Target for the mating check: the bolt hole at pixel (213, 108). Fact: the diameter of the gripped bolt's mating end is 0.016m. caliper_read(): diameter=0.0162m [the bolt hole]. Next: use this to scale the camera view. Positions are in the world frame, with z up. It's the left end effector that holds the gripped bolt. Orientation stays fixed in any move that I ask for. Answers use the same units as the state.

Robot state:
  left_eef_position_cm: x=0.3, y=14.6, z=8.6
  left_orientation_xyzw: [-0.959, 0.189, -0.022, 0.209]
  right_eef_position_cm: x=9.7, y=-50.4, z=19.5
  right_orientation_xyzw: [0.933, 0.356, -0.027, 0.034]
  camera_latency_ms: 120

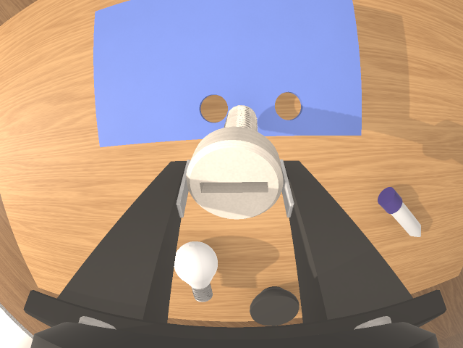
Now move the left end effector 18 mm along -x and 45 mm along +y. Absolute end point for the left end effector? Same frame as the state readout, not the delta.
x=-1.5, y=19.1, z=8.6
